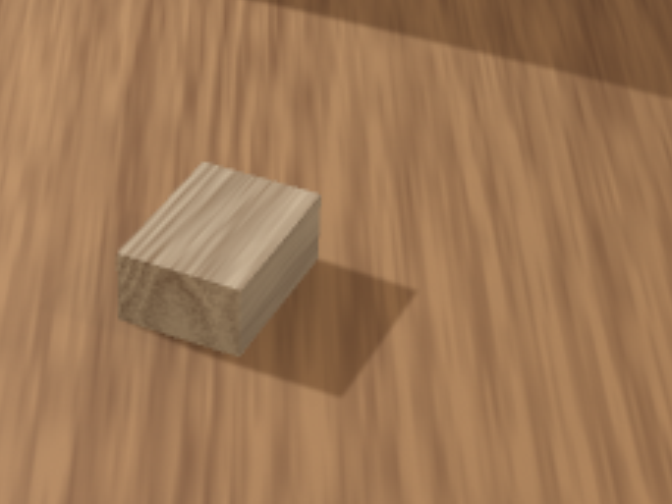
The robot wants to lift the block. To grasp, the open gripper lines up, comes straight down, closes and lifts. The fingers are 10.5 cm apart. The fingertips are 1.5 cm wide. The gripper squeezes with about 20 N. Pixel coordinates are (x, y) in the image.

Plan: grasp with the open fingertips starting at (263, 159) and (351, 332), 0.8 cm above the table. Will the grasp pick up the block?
No.
